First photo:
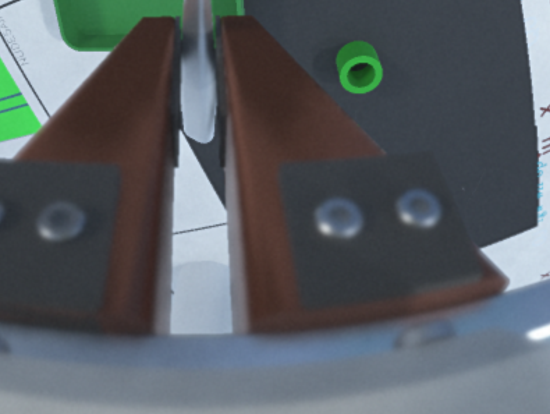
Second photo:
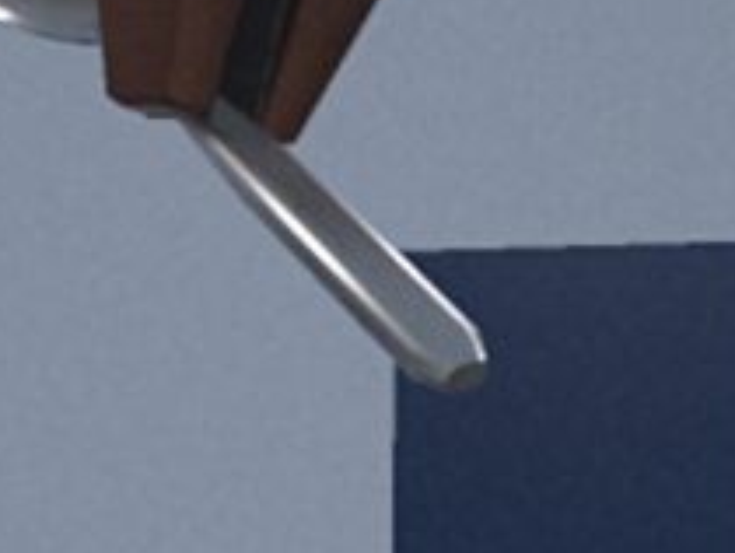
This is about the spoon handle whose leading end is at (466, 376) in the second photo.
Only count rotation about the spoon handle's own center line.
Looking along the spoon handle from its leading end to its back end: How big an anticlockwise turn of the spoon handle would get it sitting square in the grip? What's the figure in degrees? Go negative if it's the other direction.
-31
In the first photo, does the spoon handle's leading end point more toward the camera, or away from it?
Away
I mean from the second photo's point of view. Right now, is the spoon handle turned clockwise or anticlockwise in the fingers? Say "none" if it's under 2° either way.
Anticlockwise
